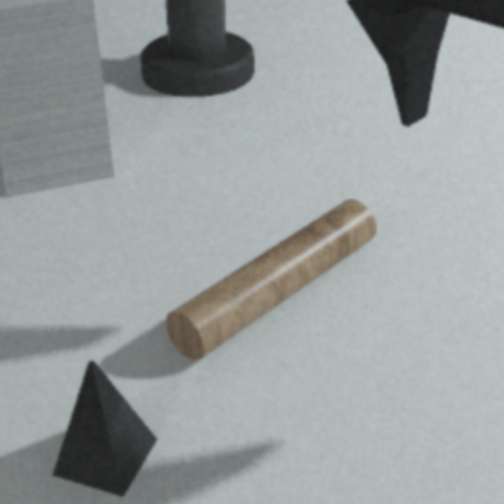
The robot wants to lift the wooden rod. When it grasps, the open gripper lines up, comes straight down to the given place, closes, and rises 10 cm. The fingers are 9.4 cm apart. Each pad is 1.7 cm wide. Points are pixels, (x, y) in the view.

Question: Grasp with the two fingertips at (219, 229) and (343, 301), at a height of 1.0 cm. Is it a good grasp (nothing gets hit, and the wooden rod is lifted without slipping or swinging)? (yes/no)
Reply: yes
